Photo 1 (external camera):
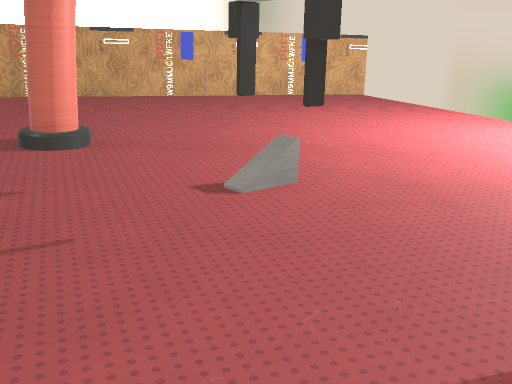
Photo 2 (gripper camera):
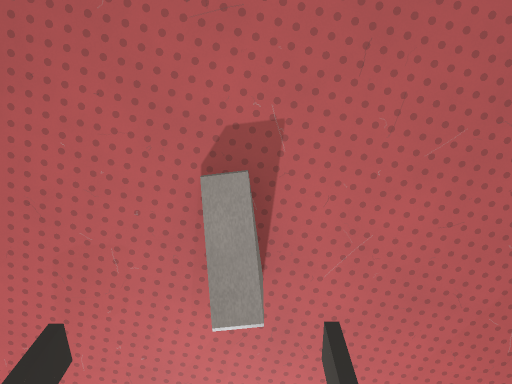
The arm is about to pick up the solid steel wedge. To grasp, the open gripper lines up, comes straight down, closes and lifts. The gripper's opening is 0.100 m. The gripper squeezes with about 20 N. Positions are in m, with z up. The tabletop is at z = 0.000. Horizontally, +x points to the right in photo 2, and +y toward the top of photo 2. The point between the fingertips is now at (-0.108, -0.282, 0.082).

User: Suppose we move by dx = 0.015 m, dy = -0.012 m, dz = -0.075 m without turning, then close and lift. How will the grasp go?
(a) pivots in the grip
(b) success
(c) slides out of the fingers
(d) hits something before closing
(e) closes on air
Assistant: b

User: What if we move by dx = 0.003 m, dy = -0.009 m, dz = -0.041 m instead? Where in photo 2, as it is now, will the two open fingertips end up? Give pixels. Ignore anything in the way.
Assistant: (117, 295) and (312, 293)

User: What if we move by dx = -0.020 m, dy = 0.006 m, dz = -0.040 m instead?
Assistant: (66, 270) and (267, 269)
